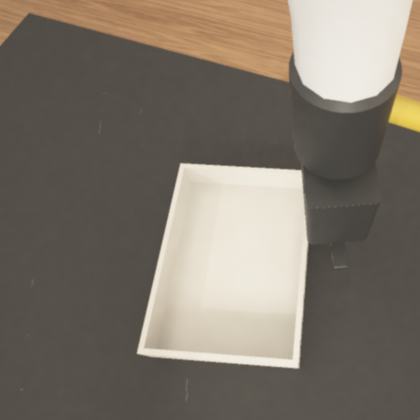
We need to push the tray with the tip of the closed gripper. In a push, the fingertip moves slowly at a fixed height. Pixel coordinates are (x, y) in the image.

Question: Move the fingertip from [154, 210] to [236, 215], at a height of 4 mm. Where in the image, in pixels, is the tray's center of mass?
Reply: [237, 261]

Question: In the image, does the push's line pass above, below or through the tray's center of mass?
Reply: Above it

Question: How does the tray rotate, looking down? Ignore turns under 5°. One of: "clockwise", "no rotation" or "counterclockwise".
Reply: clockwise
